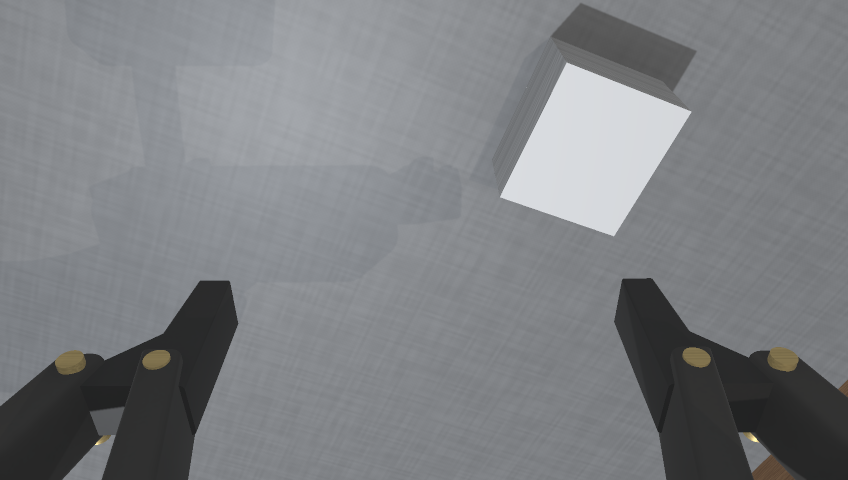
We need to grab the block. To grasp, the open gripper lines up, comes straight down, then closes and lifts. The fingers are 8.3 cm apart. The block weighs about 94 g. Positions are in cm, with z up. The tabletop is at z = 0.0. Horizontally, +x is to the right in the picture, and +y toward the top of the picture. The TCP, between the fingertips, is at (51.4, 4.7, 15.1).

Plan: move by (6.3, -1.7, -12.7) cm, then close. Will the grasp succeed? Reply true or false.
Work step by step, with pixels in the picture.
Open fingertips: (480, 142) and (690, 141)
Their height above the table: 2.4 cm
Way in: clear.
The fingers overlap it by 1.1 cm from their tips.
Width at the pads: 5.8 cm
Once gripped, the pads press on it about 20° from head-on.
Weight: about 94 g
Center of mass: (582, 137), 0.1 cm horizontally from the middle of where it's gripped
The pads can hold that.
Answer: true

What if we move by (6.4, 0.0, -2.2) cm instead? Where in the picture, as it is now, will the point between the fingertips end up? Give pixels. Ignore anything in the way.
(689, 248)

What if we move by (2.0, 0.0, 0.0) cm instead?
(518, 302)

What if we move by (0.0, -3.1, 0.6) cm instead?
(425, 425)

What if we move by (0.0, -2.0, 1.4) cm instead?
(426, 418)

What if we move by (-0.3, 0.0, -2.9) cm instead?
(412, 232)

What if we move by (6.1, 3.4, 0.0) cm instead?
(750, 156)

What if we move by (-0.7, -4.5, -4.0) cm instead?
(401, 340)
